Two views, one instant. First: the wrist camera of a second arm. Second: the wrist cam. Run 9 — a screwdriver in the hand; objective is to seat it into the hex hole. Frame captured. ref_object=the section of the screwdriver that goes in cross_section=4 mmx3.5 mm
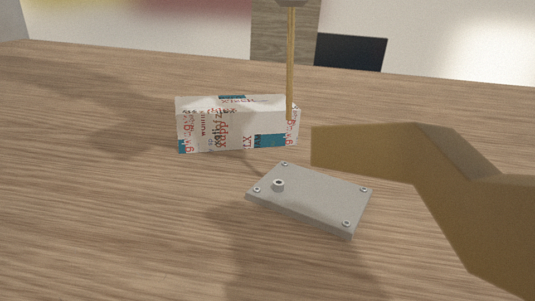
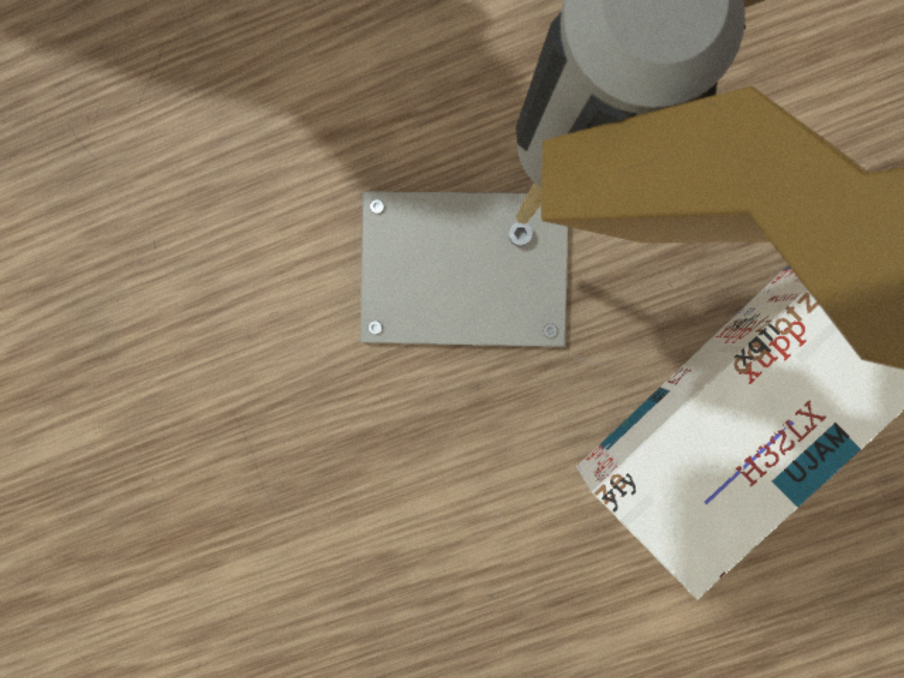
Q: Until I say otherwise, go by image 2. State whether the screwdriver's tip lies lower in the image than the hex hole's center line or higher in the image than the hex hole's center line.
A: Lower
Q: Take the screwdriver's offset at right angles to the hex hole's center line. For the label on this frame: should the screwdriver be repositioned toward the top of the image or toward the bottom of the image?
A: Top
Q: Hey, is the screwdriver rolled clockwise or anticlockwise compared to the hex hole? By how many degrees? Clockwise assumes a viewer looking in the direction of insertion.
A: Hard to tell from this view: somewhere between 14° clockwise and 15° anticlockwise. A closer look or another angle would help.
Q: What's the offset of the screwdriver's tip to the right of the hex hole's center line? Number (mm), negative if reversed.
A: -1.6
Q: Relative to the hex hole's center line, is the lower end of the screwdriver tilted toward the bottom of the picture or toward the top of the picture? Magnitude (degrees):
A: Down, 1°
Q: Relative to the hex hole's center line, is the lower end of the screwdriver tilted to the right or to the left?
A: Left
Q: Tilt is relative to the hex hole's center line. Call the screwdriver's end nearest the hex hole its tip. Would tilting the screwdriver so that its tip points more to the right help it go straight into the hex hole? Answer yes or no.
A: yes
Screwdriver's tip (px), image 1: (288, 119)
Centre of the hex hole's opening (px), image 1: (278, 182)
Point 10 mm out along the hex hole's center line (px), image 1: (280, 169)
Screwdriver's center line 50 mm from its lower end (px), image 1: (290, 32)
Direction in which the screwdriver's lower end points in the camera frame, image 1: [0.00, 0.90, 0.44]
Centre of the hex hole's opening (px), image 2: (520, 233)
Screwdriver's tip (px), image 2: (522, 217)
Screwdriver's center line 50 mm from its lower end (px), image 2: (555, 167)
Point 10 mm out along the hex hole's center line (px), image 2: (522, 228)
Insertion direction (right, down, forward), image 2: [0.06, -0.02, 1.00]
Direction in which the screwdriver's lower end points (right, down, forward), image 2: [-0.01, -0.01, 1.00]
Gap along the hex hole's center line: 44.6 mm
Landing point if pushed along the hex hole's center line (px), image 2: (516, 239)
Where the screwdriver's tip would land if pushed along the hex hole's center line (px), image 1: (282, 181)
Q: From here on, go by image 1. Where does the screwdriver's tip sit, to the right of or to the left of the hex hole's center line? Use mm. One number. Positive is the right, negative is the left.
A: 2.2
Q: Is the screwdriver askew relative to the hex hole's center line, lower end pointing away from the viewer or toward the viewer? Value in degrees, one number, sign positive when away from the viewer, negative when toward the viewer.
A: -1
